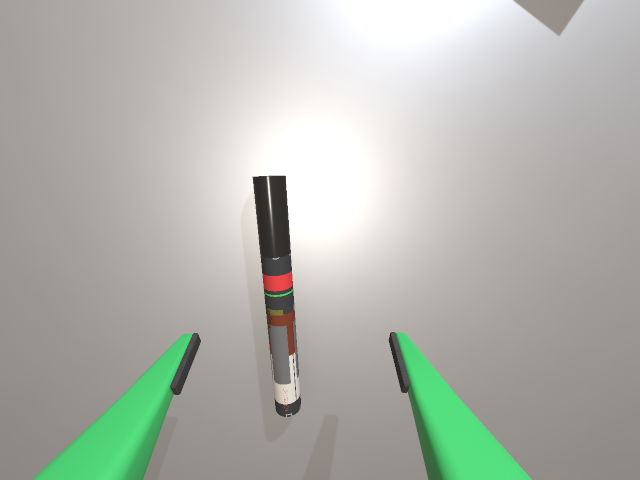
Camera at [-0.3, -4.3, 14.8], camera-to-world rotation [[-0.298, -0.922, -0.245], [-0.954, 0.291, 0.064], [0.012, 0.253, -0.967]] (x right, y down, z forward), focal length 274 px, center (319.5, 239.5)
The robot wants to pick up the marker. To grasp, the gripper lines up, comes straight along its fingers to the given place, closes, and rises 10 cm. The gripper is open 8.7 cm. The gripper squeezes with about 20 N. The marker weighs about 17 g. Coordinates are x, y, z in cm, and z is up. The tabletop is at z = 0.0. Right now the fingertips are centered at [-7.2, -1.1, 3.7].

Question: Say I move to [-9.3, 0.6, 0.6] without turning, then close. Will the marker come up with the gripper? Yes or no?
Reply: Yes
